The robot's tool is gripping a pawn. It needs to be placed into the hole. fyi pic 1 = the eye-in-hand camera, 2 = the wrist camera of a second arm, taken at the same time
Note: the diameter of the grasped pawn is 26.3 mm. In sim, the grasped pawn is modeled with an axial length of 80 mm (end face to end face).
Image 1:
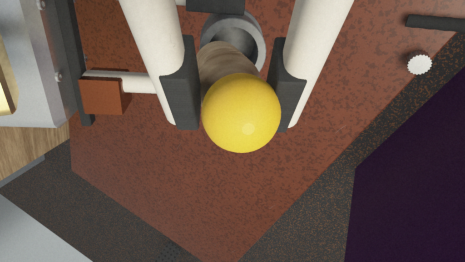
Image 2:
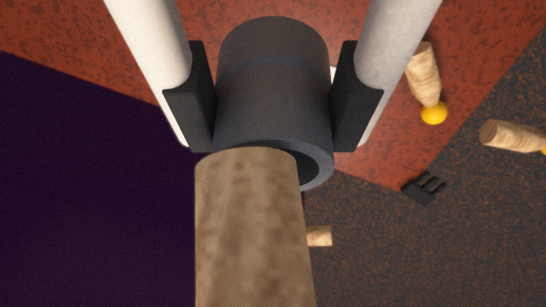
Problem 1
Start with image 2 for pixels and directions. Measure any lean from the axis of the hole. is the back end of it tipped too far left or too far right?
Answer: right
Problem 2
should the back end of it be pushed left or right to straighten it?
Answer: left
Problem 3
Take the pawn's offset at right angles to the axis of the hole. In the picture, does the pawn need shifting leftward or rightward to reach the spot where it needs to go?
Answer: It needs shifting rightward.
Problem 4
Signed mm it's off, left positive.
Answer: 7.2 mm
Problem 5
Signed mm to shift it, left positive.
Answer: -7.2 mm
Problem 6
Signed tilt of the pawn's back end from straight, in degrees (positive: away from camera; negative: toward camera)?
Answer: +5.6°
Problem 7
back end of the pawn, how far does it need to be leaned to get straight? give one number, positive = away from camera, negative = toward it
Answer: -5.6°
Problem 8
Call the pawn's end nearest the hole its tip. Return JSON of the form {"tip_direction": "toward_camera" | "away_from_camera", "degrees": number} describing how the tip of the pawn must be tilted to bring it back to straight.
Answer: {"tip_direction": "away_from_camera", "degrees": 5.6}
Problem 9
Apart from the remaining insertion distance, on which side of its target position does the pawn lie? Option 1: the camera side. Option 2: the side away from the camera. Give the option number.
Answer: 1
